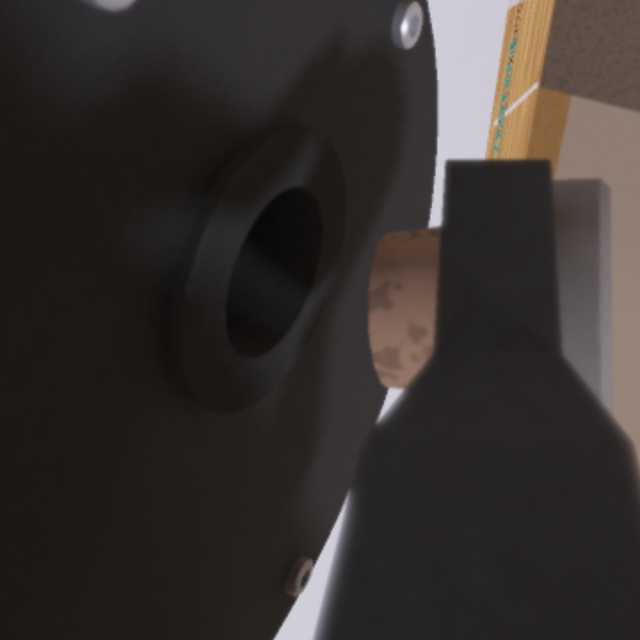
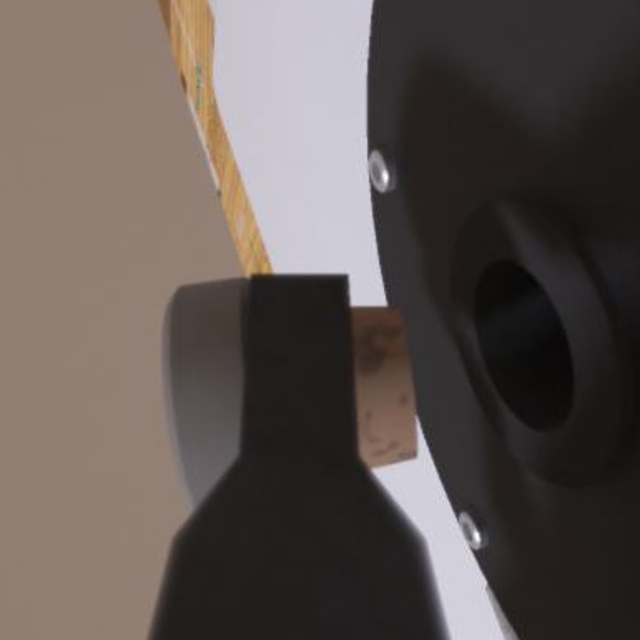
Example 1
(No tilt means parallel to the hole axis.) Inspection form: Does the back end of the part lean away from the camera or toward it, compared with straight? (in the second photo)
The back end leans 15° away from the camera.

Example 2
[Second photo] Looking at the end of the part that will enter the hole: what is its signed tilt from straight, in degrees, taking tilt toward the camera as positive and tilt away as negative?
15°

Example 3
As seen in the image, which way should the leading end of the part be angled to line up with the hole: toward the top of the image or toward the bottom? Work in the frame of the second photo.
top

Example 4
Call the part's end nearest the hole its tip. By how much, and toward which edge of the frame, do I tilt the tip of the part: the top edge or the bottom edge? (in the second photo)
10° toward the top edge
